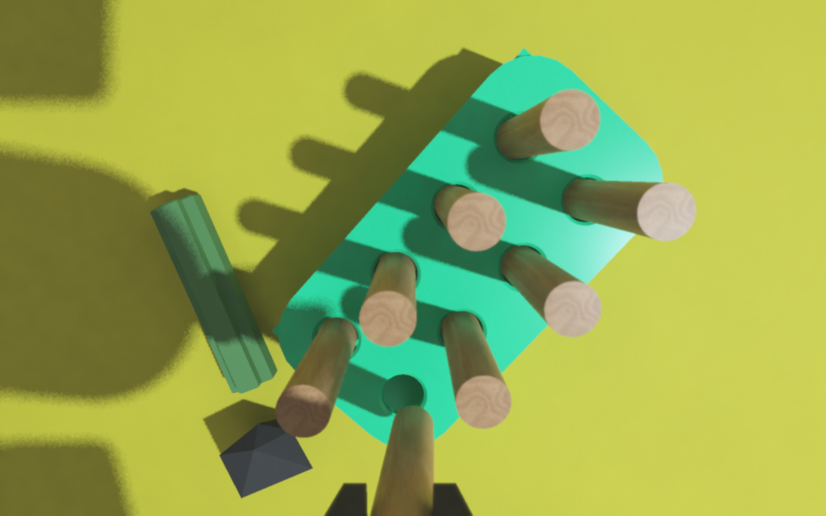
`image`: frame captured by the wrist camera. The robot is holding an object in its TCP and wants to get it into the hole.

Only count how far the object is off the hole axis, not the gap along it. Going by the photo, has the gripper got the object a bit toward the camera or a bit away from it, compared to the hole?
A bit away from the camera, 3 mm.
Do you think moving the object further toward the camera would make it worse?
No
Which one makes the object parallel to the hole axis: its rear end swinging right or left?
Right
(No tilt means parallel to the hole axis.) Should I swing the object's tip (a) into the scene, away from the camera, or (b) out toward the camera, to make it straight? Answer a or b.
b
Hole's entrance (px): [402, 395]
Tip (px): [413, 426]
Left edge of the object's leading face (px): [392, 425]
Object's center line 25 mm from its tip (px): [409, 456]
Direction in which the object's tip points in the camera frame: [0.03, 0.00, 1.00]
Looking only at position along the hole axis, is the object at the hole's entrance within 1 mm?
No
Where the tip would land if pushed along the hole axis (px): [413, 405]
